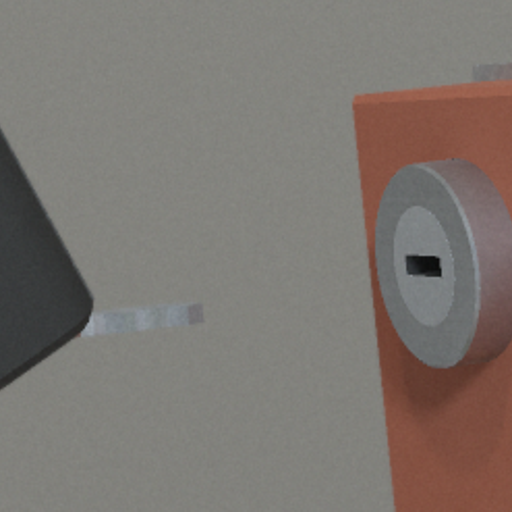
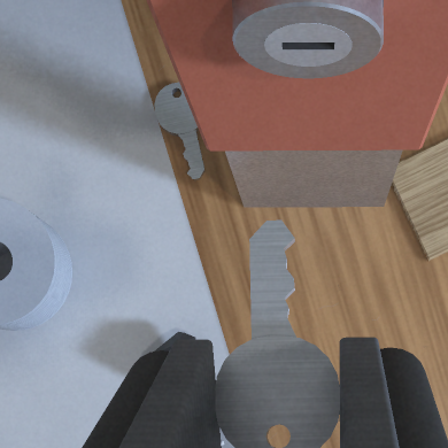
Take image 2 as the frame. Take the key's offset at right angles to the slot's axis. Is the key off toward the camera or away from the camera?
away from the camera

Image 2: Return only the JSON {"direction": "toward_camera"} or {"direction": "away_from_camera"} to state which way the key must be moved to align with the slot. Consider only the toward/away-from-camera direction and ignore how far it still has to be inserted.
{"direction": "toward_camera"}

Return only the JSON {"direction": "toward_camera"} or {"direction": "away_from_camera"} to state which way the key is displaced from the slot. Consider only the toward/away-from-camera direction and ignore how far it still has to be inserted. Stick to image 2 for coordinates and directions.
{"direction": "away_from_camera"}

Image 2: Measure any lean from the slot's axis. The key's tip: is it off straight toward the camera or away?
Away, by 2°.

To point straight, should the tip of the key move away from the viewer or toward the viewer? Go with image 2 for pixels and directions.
toward

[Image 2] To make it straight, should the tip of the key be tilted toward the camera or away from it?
The tip should be tilted 2° toward the camera.

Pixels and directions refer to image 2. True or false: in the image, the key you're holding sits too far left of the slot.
True
